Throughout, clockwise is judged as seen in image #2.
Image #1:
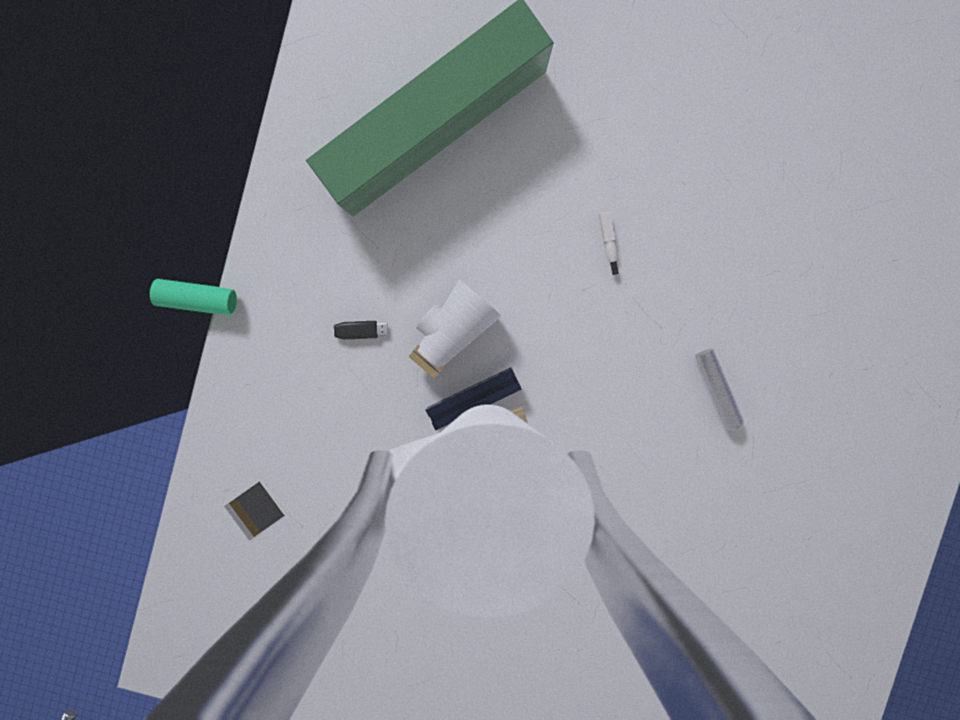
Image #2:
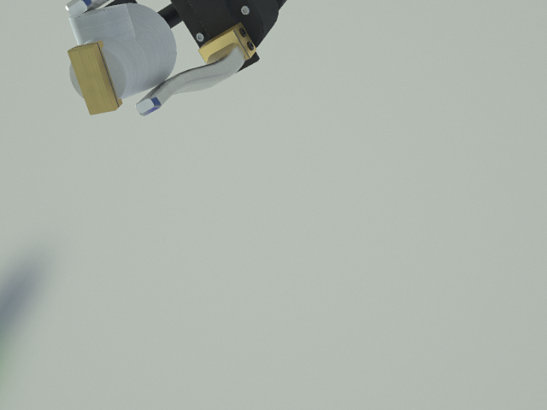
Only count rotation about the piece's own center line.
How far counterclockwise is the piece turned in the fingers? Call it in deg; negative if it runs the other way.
-19
